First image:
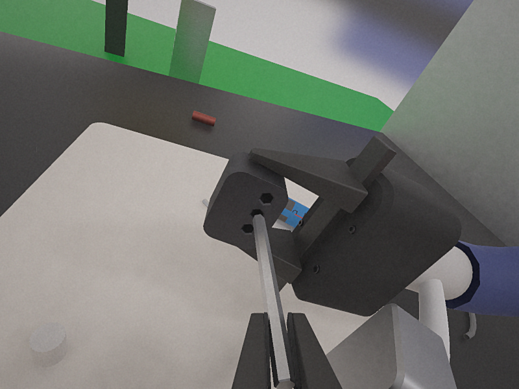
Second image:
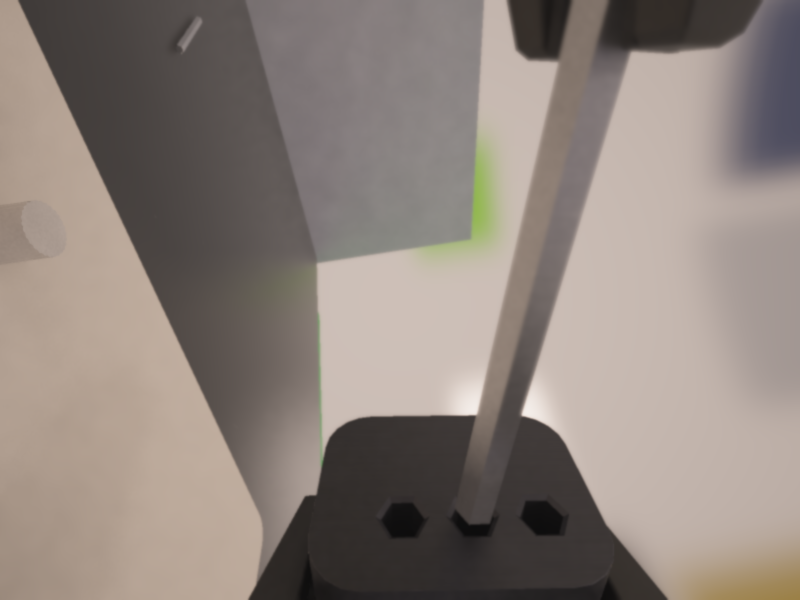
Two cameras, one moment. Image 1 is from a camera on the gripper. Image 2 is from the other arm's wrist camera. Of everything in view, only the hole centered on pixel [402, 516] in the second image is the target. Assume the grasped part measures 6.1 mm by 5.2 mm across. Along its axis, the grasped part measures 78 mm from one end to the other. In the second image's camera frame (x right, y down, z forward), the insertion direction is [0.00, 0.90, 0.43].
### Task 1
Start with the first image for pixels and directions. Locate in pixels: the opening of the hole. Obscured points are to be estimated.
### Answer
(247, 229)
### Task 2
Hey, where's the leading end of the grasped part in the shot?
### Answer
(258, 218)
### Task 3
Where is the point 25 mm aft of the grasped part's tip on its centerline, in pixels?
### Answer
(263, 250)
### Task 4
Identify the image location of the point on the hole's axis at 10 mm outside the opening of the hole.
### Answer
(247, 242)
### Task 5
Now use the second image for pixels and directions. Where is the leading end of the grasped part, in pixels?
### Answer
(474, 508)
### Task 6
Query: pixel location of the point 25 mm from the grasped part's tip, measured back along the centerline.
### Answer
(509, 374)
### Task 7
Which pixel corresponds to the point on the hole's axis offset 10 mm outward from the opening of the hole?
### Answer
(402, 468)
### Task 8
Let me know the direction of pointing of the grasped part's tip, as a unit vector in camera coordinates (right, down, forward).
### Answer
[-0.09, 0.88, 0.46]
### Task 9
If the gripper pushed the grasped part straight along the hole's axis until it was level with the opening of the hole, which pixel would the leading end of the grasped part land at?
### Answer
(472, 520)
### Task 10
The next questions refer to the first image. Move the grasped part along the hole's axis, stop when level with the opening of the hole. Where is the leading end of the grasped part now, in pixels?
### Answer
(258, 215)
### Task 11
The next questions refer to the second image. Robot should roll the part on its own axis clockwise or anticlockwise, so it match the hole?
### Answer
clockwise
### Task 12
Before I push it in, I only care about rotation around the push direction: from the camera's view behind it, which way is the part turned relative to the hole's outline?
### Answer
Counterclockwise
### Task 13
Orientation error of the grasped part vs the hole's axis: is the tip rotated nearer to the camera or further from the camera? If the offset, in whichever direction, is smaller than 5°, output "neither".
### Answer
neither
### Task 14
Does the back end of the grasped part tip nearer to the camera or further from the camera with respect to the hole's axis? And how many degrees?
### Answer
Nearer, 1°
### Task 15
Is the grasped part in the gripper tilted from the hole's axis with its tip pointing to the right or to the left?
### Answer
Left
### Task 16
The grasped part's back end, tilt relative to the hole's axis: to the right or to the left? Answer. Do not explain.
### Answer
Right
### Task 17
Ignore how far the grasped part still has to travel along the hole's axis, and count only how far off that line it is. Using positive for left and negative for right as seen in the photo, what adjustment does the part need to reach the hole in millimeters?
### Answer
+10.6 mm
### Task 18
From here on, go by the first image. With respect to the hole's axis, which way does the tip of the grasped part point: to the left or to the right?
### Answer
Left
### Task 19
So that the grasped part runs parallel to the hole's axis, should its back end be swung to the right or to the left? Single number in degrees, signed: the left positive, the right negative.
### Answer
4
